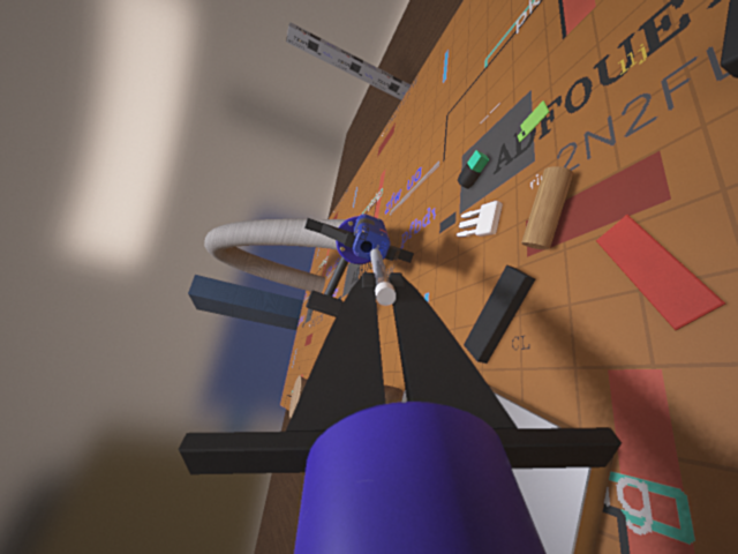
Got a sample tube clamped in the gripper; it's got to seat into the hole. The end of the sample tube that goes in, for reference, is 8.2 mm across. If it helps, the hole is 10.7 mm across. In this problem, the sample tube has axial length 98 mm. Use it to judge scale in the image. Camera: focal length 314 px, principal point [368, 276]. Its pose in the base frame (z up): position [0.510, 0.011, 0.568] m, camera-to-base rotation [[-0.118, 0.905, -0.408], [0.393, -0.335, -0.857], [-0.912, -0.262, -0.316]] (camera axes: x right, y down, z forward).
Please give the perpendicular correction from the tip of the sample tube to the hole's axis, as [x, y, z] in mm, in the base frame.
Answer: [-0.6, -1.1, 7.0]
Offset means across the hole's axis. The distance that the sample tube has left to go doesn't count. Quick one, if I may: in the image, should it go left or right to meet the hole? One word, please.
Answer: left
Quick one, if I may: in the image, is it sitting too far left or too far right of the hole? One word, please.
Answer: right
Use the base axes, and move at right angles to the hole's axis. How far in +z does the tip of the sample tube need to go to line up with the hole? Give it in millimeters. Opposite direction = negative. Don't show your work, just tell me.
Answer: 7.0
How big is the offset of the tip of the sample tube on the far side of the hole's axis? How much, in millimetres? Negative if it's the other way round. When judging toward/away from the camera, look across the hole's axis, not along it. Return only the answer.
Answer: 3.0
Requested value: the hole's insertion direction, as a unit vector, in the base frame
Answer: [-0.73, -0.67, -0.16]
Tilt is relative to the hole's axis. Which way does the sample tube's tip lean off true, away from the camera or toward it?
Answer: Away
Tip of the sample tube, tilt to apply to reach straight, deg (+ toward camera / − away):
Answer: 6°
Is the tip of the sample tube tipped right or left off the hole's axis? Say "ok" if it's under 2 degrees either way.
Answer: ok
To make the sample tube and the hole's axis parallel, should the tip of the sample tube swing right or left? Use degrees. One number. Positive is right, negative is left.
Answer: 1
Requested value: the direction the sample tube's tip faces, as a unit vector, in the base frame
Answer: [-0.65, -0.73, -0.19]
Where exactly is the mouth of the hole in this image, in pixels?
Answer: [366, 247]
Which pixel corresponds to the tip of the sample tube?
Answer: [375, 253]
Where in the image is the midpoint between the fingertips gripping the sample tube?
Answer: [381, 280]
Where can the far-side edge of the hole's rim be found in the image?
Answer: [367, 253]
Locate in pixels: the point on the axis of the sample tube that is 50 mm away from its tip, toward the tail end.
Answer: [379, 270]
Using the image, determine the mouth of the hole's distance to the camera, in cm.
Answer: 26.3 cm
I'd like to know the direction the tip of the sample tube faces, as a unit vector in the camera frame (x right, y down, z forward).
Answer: [-0.04, -0.29, 0.96]
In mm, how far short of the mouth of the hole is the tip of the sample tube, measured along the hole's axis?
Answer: Hard to tell at this size: about 0 to 25 mm. A closer look would help.
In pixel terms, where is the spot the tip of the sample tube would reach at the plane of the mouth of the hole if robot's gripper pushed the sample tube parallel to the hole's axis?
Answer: [374, 249]
